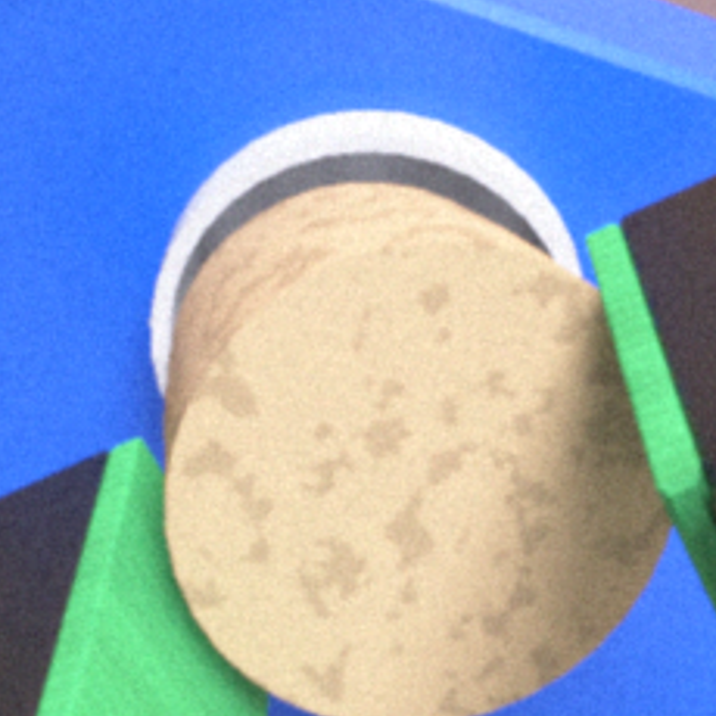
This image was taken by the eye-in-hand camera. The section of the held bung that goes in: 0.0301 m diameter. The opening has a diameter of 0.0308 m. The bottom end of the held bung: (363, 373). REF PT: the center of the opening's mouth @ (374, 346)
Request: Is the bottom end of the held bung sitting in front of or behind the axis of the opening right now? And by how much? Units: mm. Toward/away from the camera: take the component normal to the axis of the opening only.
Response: 2 mm in front
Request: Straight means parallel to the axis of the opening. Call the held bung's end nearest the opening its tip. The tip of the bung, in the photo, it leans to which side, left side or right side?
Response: left
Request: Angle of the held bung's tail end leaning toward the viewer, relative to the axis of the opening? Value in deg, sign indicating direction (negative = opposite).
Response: 6
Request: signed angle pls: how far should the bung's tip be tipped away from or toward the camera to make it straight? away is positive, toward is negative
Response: -6°
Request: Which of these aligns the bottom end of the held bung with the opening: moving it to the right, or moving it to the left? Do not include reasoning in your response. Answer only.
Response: right
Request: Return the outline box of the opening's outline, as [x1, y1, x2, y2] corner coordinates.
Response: [170, 151, 573, 519]
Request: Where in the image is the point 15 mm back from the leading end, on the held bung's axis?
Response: (407, 450)
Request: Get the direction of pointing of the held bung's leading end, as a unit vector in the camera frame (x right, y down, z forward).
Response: [-0.30, -0.41, 0.86]
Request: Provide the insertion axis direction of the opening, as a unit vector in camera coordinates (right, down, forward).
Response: [-0.10, -0.50, 0.86]
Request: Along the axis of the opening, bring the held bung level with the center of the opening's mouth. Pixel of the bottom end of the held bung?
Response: (364, 325)
